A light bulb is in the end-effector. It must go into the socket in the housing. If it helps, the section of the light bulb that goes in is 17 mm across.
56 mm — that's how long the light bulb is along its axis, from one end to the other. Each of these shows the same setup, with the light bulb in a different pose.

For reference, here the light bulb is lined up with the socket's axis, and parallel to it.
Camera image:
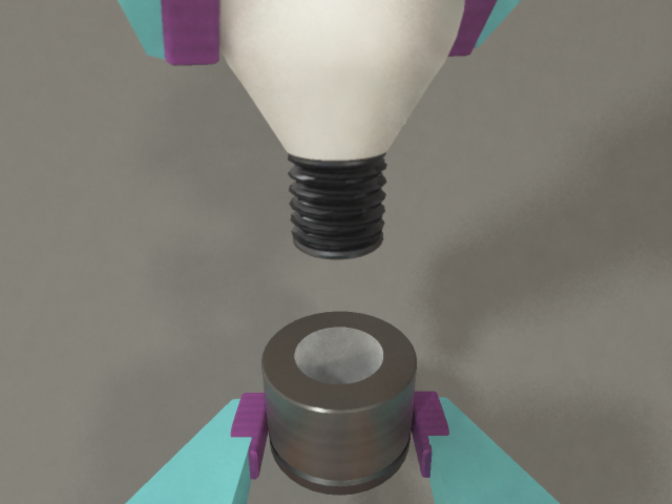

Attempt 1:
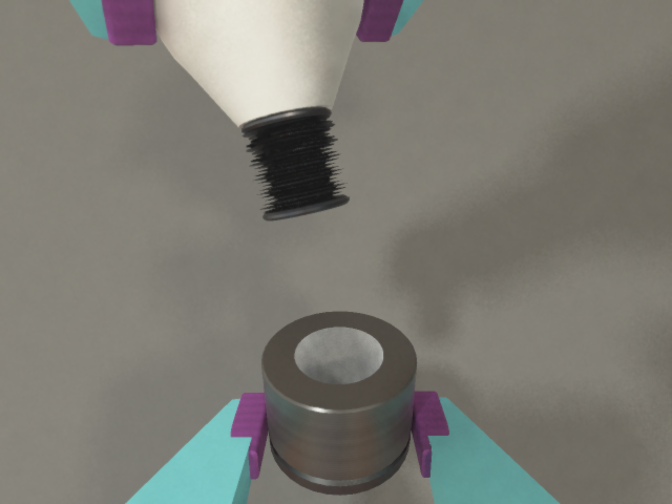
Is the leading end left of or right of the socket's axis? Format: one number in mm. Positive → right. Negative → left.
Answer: -5.5
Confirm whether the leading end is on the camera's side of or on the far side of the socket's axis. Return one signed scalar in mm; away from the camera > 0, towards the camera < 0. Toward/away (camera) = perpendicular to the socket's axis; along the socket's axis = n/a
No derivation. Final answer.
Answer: 3.5
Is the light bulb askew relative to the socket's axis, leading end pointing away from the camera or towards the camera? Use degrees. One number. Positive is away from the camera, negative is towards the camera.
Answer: -16
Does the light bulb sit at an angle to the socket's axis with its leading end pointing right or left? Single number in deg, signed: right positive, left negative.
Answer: 11
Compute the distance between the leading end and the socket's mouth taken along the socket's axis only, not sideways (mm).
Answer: 30.2 mm

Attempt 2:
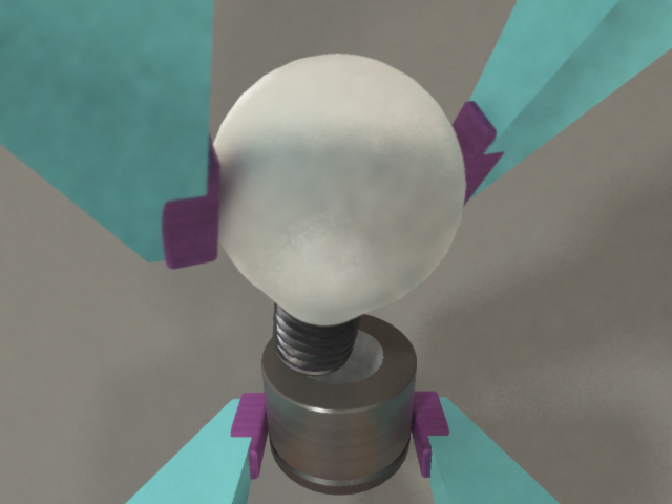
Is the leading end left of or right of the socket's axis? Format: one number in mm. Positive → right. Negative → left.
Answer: -5.3
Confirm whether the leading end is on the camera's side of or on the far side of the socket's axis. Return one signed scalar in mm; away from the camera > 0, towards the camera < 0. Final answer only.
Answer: 0.5
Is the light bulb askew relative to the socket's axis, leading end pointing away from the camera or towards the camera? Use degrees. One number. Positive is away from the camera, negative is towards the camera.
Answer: 18
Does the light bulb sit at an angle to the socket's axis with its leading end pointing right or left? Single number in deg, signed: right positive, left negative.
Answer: -7
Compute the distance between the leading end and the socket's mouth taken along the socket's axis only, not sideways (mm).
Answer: 2.7 mm

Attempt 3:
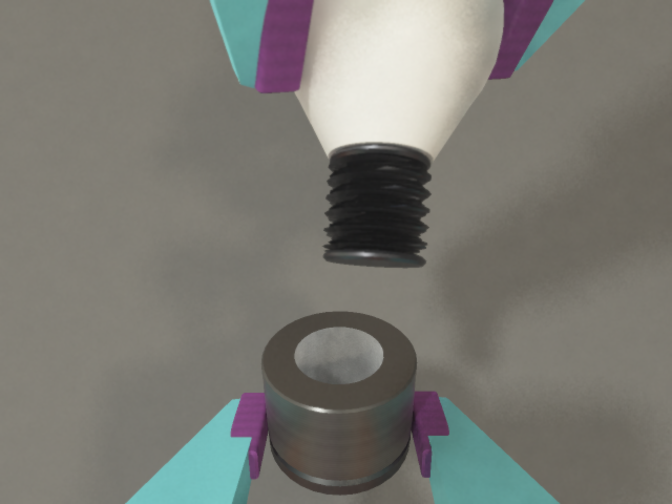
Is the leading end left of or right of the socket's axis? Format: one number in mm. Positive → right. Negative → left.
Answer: 6.1
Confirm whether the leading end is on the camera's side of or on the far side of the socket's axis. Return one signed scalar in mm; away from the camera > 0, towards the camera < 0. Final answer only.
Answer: -10.8
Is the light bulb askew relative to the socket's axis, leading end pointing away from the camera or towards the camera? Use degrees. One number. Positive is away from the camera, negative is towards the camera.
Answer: -31
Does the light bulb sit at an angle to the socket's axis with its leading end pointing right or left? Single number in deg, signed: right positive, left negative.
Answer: -3
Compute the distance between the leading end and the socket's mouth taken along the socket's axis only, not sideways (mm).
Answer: 26.6 mm
